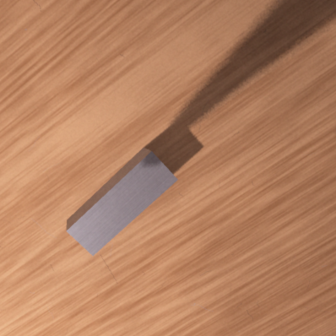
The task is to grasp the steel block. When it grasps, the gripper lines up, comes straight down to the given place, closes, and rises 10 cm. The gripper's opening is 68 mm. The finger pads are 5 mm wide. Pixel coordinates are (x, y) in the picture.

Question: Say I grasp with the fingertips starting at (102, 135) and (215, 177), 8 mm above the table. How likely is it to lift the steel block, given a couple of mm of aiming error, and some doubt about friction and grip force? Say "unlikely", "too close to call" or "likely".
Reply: unlikely
